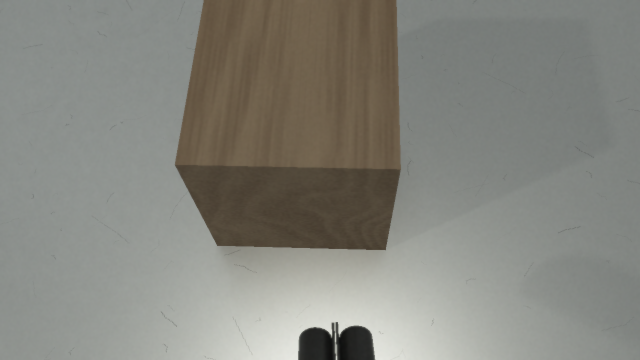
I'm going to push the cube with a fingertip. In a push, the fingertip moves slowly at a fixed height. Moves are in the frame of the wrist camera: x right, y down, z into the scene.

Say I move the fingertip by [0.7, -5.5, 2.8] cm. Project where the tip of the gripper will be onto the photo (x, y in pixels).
[359, 112]

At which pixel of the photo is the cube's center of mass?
[300, 131]

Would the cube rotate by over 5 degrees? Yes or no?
Yes

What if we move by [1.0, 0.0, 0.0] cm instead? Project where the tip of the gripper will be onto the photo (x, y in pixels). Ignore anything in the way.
[380, 341]

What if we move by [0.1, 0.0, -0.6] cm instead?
[341, 348]
